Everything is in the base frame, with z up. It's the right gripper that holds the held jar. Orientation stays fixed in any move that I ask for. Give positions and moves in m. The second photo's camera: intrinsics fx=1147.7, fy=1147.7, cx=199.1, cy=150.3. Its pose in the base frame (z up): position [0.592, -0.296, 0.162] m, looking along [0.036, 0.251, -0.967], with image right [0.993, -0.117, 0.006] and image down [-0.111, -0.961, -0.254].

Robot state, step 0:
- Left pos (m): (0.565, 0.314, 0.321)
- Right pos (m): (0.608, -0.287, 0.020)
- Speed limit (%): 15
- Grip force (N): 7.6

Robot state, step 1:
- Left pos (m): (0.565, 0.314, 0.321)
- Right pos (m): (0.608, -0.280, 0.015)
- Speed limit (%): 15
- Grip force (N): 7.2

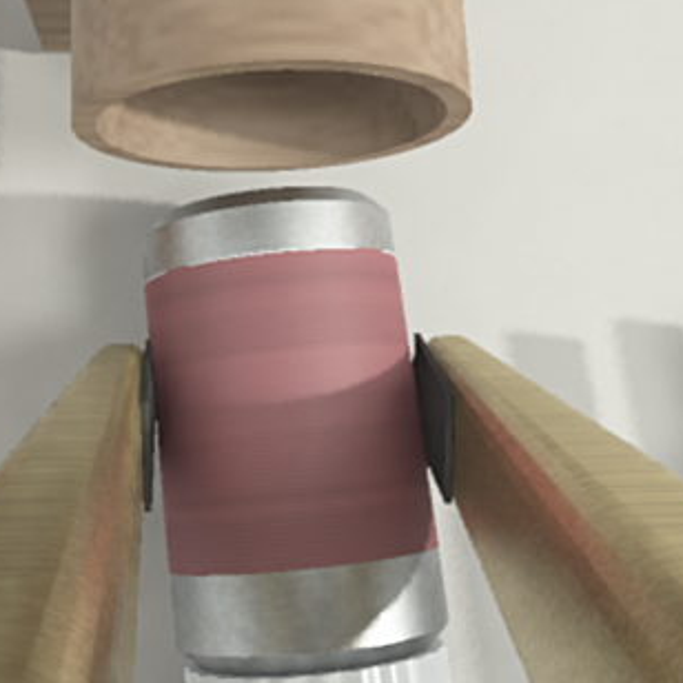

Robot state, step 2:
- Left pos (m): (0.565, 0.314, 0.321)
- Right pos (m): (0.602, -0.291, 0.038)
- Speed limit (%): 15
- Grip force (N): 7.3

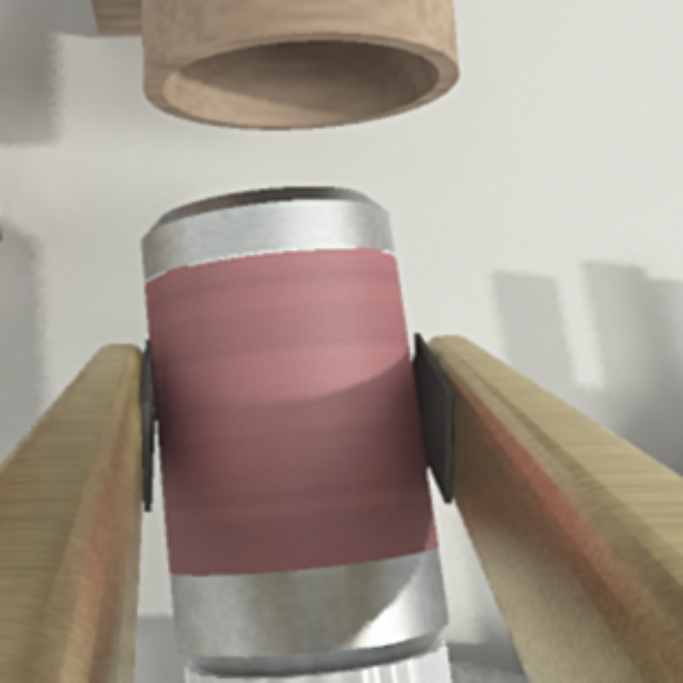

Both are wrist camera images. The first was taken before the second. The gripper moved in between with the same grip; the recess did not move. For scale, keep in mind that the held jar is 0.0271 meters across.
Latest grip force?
7.3 N

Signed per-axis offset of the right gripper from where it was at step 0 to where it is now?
(-0.006, -0.004, 0.018)

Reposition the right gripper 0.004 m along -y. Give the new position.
(0.602, -0.295, 0.038)

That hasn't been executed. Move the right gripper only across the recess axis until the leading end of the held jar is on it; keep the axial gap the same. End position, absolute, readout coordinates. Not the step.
(0.606, -0.291, 0.043)
